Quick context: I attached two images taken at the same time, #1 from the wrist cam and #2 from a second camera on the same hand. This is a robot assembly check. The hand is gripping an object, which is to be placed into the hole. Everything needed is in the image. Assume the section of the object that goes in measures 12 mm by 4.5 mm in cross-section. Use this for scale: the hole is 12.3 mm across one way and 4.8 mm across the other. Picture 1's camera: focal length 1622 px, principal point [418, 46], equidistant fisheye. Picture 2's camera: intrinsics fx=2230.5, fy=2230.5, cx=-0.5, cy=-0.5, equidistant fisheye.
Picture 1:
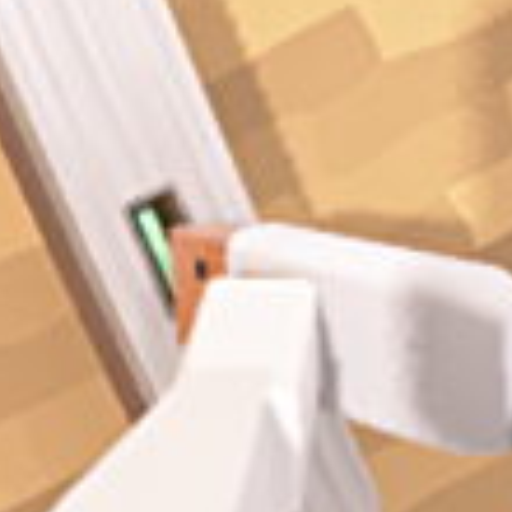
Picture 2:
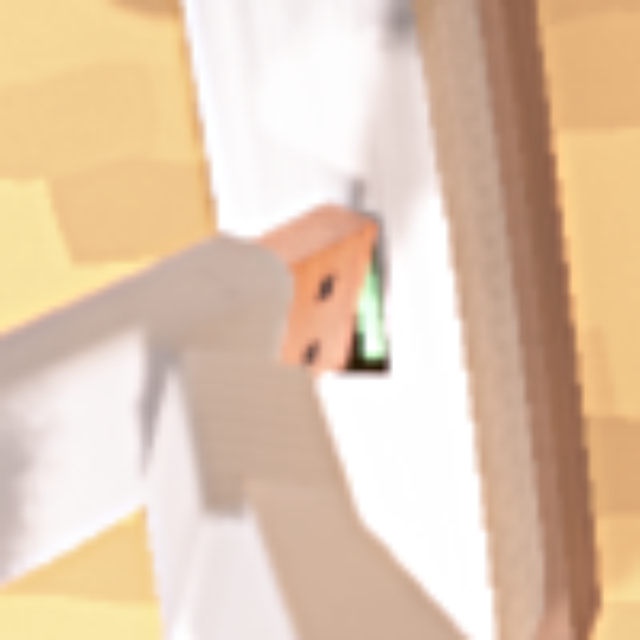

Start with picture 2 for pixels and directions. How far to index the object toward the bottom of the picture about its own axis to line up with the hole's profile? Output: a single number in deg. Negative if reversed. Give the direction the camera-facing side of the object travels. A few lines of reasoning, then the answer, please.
Across its tip, its midline runs from [311, 271] to [362, 296]
Matched to the hole, that would run from [310, 282] to [363, 286]
So it's rolled about 21° toward the bottom of the picture
Answer: -21
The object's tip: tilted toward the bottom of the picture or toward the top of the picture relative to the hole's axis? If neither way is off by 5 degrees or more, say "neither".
neither
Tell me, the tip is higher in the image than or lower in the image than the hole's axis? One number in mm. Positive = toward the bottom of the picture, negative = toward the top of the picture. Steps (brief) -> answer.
Tip at [336, 284], hole at [352, 300]
Gap along the axis ≈ 3.4 mm
Pushed straight in, it lands at [349, 266]
Its miss has a component of 32.8 px toward the top of the picture
Scale that way ≈ 12.56 px/mm
Offset = 32.8 / 12.56 = 2.6 mm
Answer: -2.6
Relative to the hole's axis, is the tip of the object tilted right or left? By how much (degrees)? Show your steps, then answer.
Tip at [336, 284]
30 mm back along its center line: [70, 424]
If it were straight, that would be at [206, 471]
The difference has a component of 147.5 px left
At about 15.83 px/mm, that's 147.5 / 15.83 = 9.3 mm
Its tail end leans asin(9.3 / 30) = 18° that way, so its tip points right
Answer: 18 degrees right
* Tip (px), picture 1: [191, 284]
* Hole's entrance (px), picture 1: [173, 253]
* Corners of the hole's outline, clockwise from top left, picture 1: [128, 209], [171, 188], [218, 296], [176, 316]
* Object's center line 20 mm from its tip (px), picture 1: [310, 317]
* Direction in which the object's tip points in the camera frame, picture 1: [-0.64, -0.03, 0.77]
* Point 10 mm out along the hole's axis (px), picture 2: [316, 355]
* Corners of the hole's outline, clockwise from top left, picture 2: [309, 223], [372, 220], [394, 375], [332, 377]
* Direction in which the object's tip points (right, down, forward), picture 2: [0.66, -0.19, 0.73]
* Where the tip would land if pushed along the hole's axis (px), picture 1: [183, 276]
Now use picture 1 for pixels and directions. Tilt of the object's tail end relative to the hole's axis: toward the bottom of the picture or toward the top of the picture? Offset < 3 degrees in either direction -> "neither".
neither
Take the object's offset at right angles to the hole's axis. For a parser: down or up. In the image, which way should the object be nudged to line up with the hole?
up
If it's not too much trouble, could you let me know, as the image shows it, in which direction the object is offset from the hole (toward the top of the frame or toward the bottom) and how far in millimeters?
Toward the bottom of the frame, 2.5 mm
